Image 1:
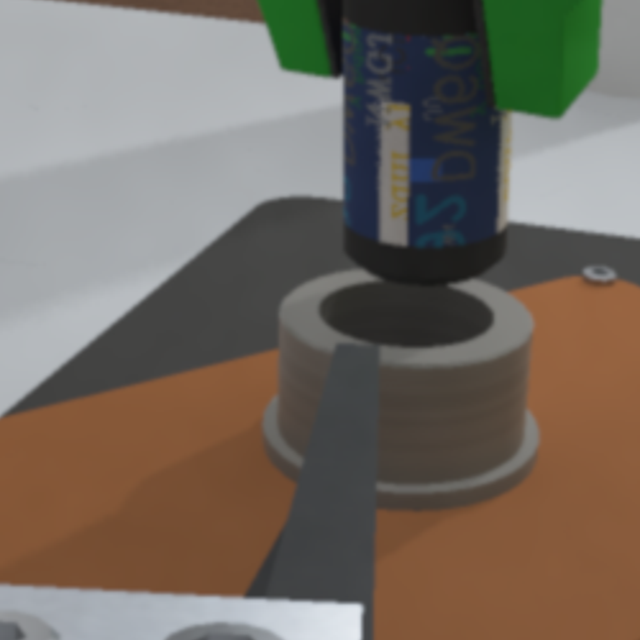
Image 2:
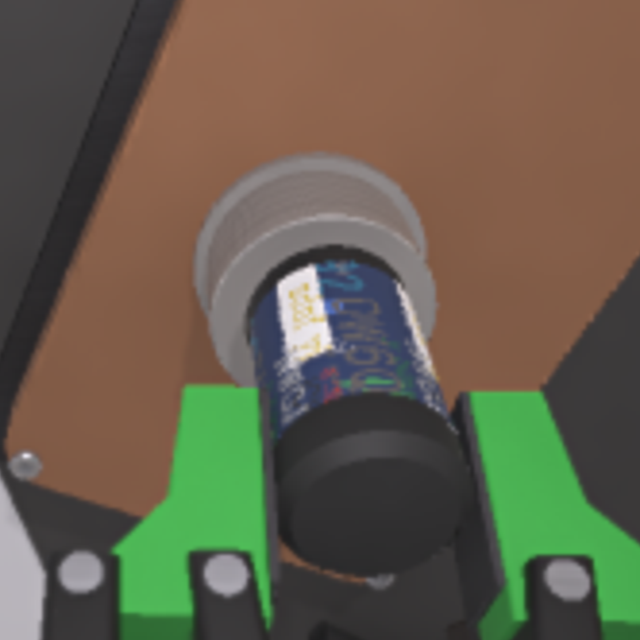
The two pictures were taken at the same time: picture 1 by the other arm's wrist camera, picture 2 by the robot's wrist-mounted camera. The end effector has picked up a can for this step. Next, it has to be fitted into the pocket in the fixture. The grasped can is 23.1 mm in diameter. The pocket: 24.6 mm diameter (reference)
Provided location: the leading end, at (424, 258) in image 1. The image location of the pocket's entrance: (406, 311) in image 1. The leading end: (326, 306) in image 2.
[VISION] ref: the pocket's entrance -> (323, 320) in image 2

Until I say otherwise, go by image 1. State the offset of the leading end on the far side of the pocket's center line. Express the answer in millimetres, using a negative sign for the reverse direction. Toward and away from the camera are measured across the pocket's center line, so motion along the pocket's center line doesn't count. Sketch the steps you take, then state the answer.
Image 1: leading end at (424, 258), pocket at (406, 311)
Image 2: leading end at (326, 306), pocket at (323, 320)
Let g be the gap along the axis, d the offset away from image 1's camera, and s the offset to the right in image 1
s ≈ 2.1 mm
In image 1 it looks 7.6 mm out along the axis: 0.92 g + 0.38 d = 7.6
In image 2 it looks -1.9 mm out along the axis: 0.53 g - 0.83 d - 0.17 s = -1.9
Solving: g = 5.9 mm, d = 5.6 mm
Answer: 5.6

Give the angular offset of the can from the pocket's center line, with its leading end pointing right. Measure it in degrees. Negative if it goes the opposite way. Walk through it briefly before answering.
Leading end at (424, 258)
30 mm back along its center line: (428, 53)
If it were straight, that would be at (435, 51)
The difference has a component of 6.9 px left
At about 7.4 px/mm, that's 6.9 / 7.4 = 0.9 mm
Its back end leans asin(0.9 / 30) = 2° that way, so its leading end points right
Answer: 2

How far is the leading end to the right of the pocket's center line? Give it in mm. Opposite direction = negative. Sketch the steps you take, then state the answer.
Leading end at (424, 258), pocket at (406, 311)
Gap along the axis ≈ 5.9 mm
Pushed straight in, it lands at (421, 297)
Its miss has a component of 15.0 px right
Scale that way ≈ 7.1 px/mm
Offset = 15.0 / 7.1 = 2.1 mm
Answer: 2.1

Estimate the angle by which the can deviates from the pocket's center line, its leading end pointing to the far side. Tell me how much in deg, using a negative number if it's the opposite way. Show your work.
Leading end at (424, 258)
30 mm back along its center line: (428, 53)
If it were straight, that would be at (435, 51)
The difference has a component of 2.0 px to the near side
At about 1.53 px/mm, that's 2.0 / 1.53 = 1.3 mm
Its back end leans asin(1.3 / 30) = 2° that way, so its leading end points to the far side
Answer: 2
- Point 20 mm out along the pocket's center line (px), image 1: (413, 174)
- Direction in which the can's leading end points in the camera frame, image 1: [0.00, 0.95, 0.32]
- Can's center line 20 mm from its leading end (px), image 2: (345, 389)
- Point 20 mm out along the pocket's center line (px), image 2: (342, 394)
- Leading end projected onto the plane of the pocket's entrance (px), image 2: (320, 286)

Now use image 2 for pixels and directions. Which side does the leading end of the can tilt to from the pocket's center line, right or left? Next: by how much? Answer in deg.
1° right

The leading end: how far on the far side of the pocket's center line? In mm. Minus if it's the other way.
-5.9

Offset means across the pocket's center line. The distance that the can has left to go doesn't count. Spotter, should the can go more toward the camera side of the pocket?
No
